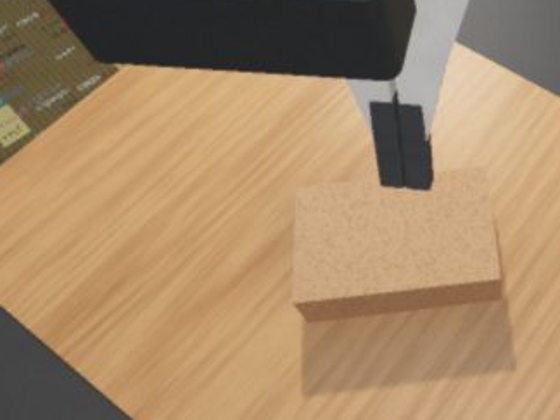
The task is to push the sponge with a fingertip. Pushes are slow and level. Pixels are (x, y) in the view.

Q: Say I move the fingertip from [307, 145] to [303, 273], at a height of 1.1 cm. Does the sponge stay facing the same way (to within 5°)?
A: No.
